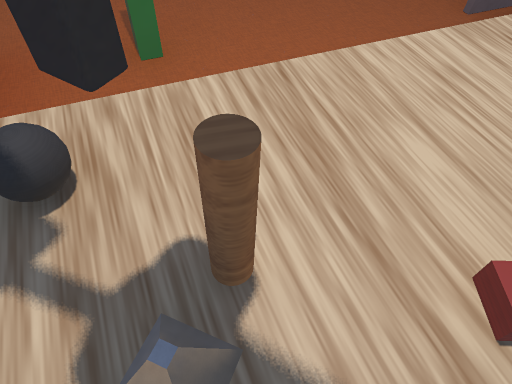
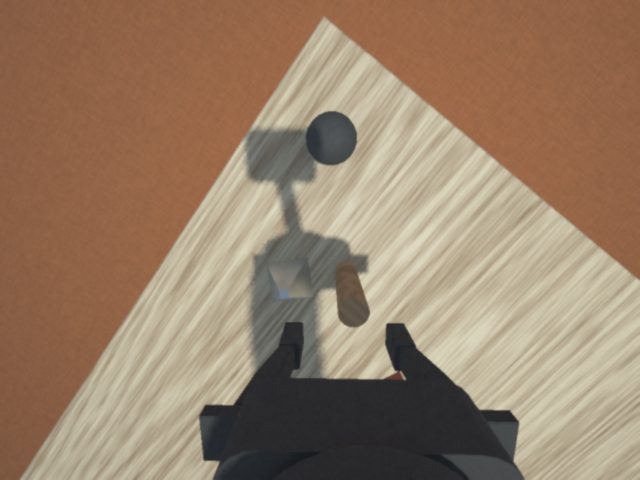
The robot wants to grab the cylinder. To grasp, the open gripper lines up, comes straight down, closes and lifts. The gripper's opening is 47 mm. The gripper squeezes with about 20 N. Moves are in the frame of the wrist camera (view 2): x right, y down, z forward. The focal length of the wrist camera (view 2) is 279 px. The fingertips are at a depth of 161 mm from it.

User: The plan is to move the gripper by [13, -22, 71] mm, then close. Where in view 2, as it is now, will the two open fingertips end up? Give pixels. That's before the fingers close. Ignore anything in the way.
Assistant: [324, 279] and [381, 279]

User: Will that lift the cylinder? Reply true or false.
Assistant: false
